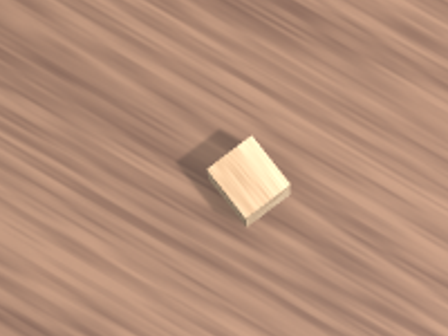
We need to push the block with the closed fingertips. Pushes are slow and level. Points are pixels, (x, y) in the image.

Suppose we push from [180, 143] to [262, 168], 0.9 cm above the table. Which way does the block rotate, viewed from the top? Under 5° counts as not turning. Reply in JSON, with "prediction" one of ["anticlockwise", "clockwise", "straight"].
{"prediction": "clockwise"}
